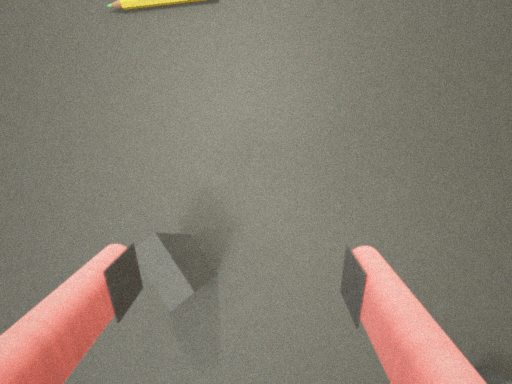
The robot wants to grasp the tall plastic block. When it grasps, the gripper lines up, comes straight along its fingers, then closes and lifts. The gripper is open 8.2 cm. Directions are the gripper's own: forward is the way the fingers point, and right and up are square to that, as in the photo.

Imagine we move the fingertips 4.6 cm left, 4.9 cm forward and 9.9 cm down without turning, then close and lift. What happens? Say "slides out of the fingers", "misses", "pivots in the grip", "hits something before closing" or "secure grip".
misses

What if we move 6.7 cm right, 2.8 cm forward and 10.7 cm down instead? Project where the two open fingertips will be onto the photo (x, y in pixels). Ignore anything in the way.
(288, 375) and (414, 379)

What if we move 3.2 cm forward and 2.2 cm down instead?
(174, 264) and (320, 265)

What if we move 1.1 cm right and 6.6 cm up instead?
(135, 86) and (404, 82)

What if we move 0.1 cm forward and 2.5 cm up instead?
(128, 208) and (349, 209)
